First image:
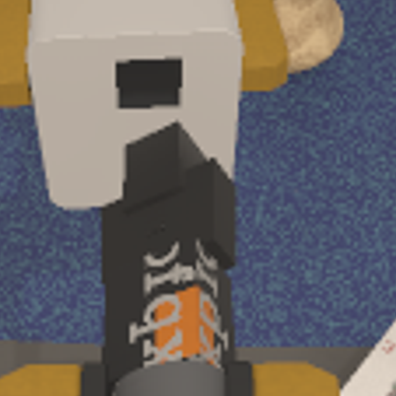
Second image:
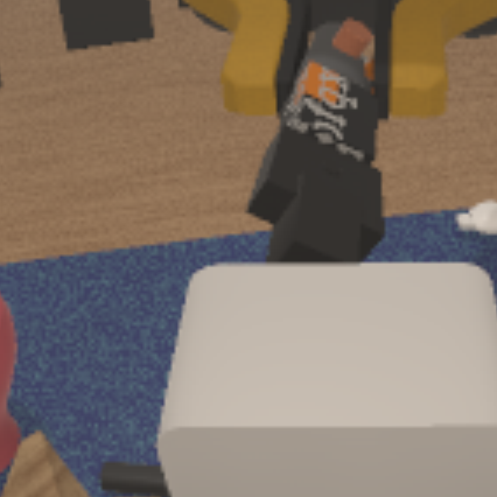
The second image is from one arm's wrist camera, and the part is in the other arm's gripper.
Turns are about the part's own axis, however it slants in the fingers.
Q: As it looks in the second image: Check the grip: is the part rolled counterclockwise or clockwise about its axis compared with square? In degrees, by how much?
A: 31 degrees clockwise

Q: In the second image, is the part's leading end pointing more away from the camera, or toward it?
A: Toward

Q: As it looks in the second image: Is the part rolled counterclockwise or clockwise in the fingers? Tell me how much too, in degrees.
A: 31 degrees clockwise

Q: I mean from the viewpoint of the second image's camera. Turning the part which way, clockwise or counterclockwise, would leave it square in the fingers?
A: Counterclockwise

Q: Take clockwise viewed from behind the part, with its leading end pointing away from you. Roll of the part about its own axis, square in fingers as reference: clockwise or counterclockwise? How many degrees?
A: 31 degrees counterclockwise
